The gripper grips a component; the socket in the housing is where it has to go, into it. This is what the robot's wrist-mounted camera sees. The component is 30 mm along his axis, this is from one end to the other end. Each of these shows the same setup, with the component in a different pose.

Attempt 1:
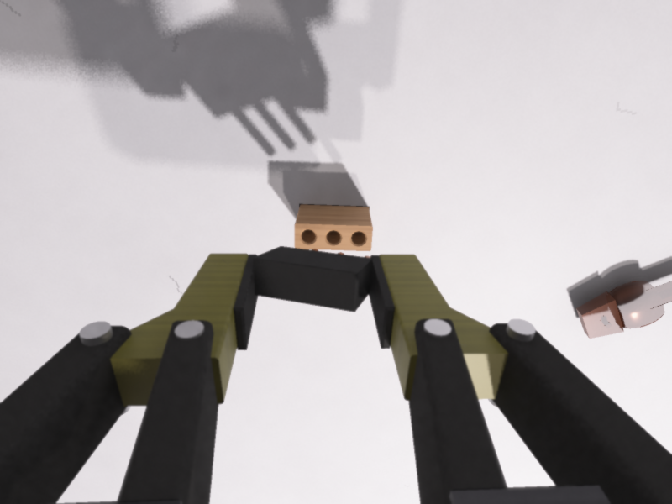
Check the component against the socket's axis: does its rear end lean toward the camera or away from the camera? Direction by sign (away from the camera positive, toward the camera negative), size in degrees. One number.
-13

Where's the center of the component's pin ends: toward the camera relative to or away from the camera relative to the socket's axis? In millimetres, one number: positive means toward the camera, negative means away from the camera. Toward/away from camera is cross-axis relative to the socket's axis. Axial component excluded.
-1.2

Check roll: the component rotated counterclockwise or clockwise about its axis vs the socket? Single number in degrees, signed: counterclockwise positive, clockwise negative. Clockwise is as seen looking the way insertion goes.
0

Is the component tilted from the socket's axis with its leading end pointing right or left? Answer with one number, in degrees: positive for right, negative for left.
+17

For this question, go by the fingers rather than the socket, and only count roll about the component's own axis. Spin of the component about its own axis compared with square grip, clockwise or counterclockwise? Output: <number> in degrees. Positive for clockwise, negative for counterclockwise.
+3

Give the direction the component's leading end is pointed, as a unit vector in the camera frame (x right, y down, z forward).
[0.29, -0.19, 0.94]

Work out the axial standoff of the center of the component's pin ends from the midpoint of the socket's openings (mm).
12.0 mm

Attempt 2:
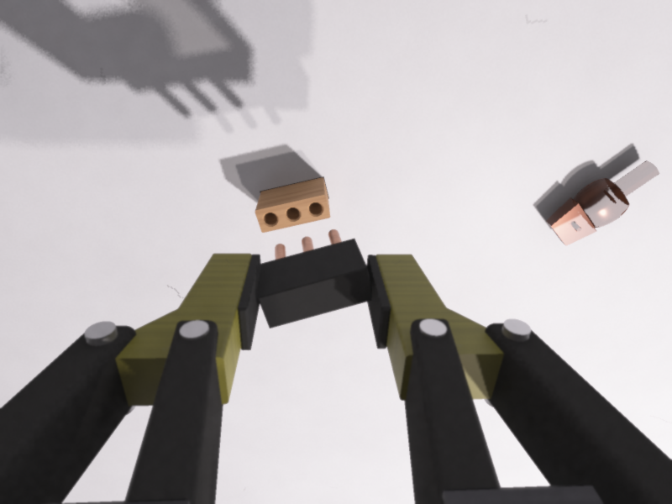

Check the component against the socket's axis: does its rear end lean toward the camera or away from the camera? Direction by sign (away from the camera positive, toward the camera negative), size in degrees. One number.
-1

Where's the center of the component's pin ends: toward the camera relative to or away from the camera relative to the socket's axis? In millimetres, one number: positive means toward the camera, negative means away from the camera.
+2.1

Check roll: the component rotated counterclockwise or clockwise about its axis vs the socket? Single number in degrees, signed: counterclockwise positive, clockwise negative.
0

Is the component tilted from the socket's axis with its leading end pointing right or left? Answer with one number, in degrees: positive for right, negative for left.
-5

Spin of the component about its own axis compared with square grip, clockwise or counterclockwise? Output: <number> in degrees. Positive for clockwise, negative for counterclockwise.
-15

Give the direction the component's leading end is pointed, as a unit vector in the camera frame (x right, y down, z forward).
[-0.15, -0.45, 0.88]

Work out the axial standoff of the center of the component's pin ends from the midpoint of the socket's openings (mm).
24.3 mm

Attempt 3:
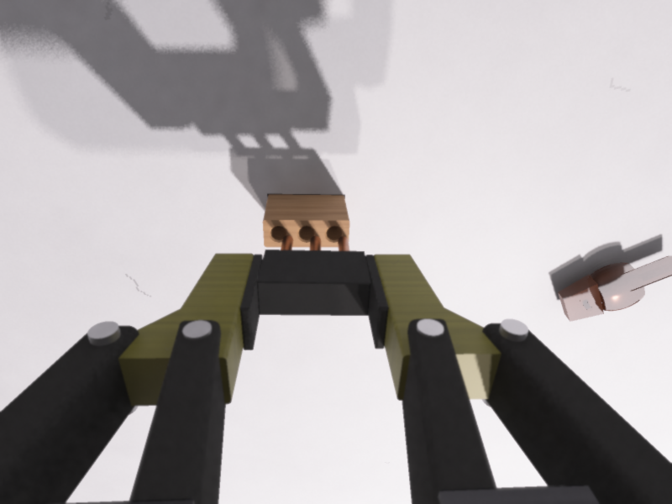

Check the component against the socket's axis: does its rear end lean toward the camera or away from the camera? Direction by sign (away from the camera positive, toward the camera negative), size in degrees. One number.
-3

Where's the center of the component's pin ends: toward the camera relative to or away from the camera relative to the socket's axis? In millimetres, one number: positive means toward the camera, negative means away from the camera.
-2.0

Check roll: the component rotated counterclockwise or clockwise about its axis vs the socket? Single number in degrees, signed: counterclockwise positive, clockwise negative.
0

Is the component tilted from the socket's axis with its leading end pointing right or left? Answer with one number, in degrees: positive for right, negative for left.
+2

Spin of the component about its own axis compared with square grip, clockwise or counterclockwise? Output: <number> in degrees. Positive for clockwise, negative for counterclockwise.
0

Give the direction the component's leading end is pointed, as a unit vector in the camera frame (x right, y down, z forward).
[-0.04, -0.46, 0.89]

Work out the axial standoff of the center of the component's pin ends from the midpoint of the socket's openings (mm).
0.5 mm

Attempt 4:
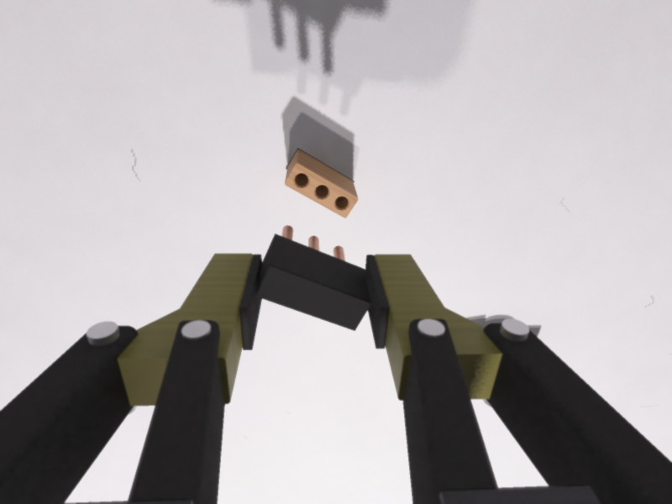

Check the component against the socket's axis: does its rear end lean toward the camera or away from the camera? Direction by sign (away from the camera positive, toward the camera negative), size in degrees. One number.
0

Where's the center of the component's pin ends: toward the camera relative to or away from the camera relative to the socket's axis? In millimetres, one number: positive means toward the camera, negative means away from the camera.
-5.5

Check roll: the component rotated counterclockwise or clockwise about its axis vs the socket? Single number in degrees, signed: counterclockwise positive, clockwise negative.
+6

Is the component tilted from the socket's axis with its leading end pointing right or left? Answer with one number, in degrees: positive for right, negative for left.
0

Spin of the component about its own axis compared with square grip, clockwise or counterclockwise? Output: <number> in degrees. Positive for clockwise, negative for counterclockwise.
+24

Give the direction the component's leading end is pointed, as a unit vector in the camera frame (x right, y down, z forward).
[-0.06, -0.46, 0.88]

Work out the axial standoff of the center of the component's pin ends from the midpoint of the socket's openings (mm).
26.4 mm

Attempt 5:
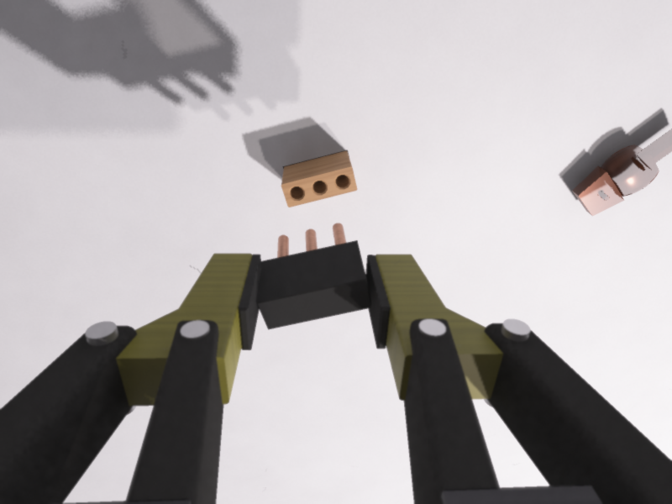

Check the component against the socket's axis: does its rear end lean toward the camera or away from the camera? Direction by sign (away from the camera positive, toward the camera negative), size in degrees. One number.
+6

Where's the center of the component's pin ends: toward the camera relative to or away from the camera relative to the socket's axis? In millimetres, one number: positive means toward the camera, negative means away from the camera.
-3.9

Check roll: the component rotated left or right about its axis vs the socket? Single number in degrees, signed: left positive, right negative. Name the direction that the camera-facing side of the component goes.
-2

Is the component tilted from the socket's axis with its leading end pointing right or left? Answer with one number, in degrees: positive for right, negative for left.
-1

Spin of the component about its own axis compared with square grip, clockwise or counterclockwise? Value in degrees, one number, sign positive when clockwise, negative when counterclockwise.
-14

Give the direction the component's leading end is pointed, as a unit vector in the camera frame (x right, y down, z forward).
[-0.09, -0.57, 0.81]

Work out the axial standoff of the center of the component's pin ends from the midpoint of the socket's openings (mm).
26.5 mm

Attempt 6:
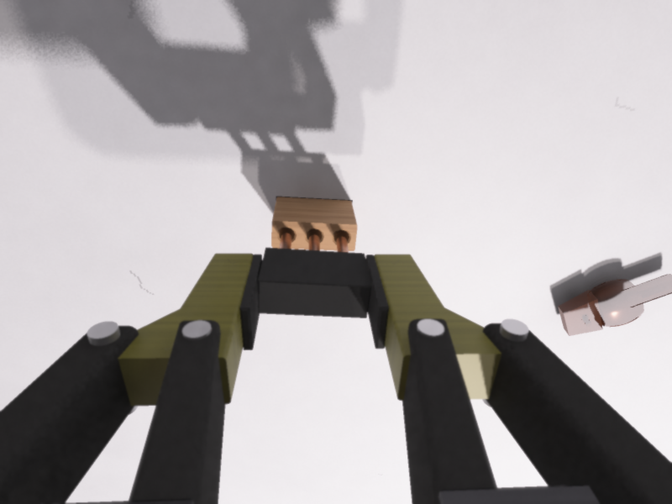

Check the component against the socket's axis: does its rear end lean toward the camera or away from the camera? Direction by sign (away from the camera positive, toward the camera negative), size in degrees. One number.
0

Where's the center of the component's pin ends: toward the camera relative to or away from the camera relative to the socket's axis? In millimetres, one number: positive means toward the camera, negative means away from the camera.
-0.5

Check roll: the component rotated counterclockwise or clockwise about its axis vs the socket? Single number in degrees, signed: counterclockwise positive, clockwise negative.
-1

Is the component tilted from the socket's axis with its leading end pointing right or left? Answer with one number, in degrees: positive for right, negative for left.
0

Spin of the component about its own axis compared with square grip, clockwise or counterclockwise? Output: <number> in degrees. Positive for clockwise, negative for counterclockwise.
+3

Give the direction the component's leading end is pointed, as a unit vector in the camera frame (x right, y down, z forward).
[-0.05, -0.48, 0.88]

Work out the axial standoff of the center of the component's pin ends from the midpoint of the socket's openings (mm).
1.1 mm

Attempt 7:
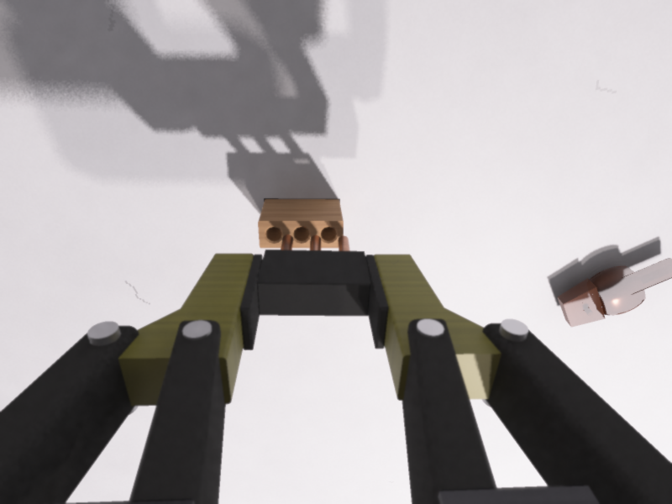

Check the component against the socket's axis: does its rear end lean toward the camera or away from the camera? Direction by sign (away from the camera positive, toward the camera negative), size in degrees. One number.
+2

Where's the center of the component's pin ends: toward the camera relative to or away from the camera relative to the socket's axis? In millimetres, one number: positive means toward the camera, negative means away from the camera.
-0.7

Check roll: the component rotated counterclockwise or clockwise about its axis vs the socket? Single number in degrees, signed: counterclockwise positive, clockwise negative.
-1

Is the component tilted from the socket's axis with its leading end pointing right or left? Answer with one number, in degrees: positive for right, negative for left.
+1

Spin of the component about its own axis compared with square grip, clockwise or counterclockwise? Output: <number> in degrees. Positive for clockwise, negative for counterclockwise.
0

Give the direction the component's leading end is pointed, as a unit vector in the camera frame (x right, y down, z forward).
[-0.03, -0.47, 0.88]

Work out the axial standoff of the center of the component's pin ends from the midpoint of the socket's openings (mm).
1.9 mm

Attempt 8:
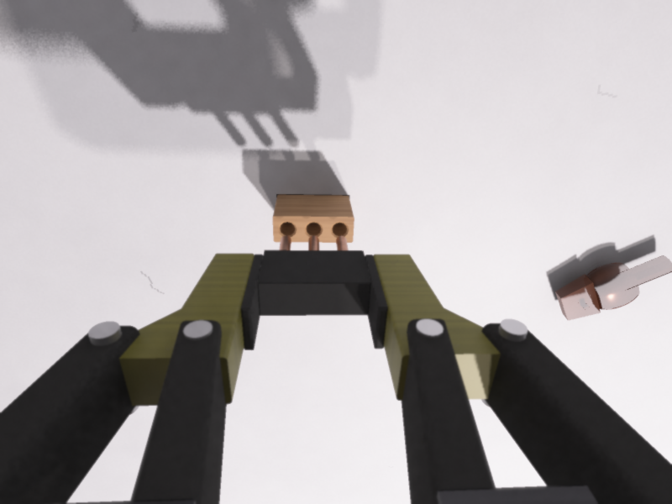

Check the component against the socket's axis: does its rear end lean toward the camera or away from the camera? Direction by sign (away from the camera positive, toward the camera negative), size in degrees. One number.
0

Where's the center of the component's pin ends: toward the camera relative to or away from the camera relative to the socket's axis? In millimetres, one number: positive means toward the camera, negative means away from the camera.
0.0

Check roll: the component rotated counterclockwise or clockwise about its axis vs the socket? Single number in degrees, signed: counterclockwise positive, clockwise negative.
0

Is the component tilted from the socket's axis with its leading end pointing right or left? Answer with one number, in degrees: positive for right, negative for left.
0

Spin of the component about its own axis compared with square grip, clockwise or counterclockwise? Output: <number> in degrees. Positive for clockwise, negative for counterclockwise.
0

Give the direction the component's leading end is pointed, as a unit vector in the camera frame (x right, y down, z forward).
[-0.06, -0.46, 0.88]

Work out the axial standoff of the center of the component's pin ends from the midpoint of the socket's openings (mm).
7.6 mm
